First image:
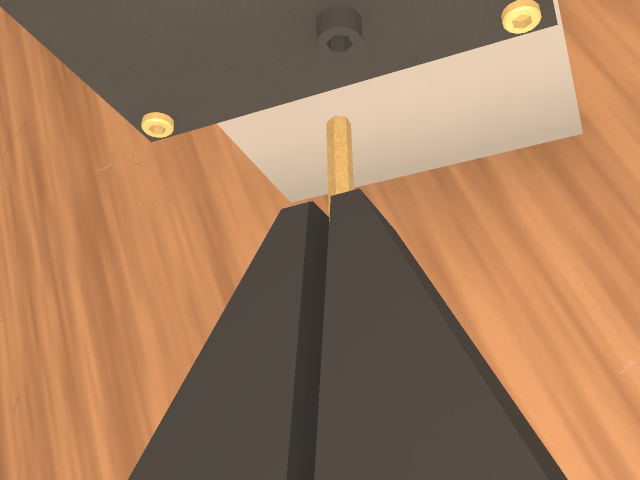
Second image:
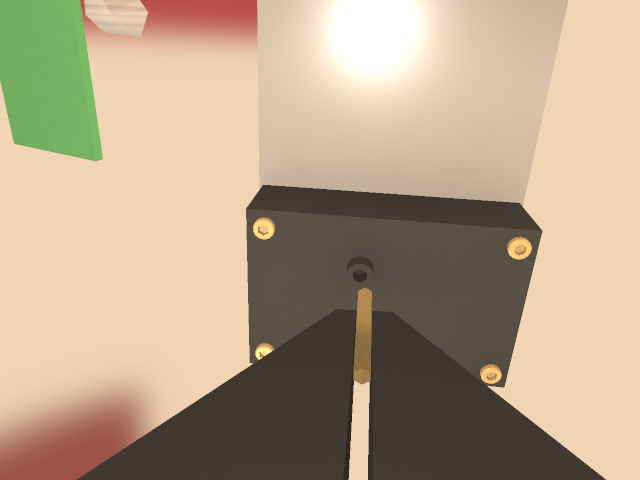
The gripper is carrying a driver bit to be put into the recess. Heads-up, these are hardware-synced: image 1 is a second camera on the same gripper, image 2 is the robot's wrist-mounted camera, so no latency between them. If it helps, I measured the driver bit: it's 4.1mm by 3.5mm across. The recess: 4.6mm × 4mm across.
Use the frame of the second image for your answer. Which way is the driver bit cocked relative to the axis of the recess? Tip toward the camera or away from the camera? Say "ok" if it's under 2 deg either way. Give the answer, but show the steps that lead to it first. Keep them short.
Tip at (364, 293)
30 mm back along its center line: (362, 367)
If it were straight, that would be at (362, 367)
The difference has a component of 0.0 px away from the camera
At about 3.93 px/mm, that's 0.0 / 3.93 = 0.0 mm
Its tail end leans asin(0.0 / 30) = 0° that way
=> ok
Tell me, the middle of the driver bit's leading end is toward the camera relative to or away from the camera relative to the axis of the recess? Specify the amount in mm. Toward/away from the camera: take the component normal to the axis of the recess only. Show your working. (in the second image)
The second image: tip at (364, 293), recess at (359, 275)
The first image: tip at (338, 121), recess at (339, 43)
Let g be the gap along the axis, d the offset away from the second image's camera, and s the offset to the right in the second image
s ≈ 1.7 mm
In the second image it looks 4.6 mm out along the axis: 0.47 g + 0.88 d - 0.01 s = 4.6
In the first image it looks 12.4 mm out along the axis: 0.74 g - 0.62 d + 0.26 s = 12.4
Solving: g = 14.2 mm, d = -2.3 mm
=> toward, 2.3 mm
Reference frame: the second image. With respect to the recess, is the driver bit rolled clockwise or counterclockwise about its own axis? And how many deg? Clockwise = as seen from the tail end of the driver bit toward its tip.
counterclockwise, 3 deg
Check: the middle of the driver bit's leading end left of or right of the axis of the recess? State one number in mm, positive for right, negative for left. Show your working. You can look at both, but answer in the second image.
Tip at (364, 293), recess at (359, 275)
Gap along the axis ≈ 14.2 mm
Pushed straight in, it lands at (365, 269)
Its miss has a component of 5.7 px right
Scale that way ≈ 3.45 px/mm
Offset = 5.7 / 3.45 = 1.7 mm
=> 1.7
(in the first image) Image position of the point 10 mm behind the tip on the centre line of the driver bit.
(340, 173)
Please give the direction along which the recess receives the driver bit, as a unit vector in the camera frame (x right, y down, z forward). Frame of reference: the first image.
[-0.02, -0.89, 0.46]
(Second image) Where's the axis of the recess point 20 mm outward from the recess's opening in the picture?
(357, 312)
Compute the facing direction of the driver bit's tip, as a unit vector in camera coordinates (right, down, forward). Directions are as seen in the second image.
[0.09, -0.40, 0.91]
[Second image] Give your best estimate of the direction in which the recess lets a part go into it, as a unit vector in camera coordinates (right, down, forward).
[0.09, -0.40, 0.91]
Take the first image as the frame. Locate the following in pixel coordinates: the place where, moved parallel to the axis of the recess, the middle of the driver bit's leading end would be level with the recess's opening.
(336, 55)
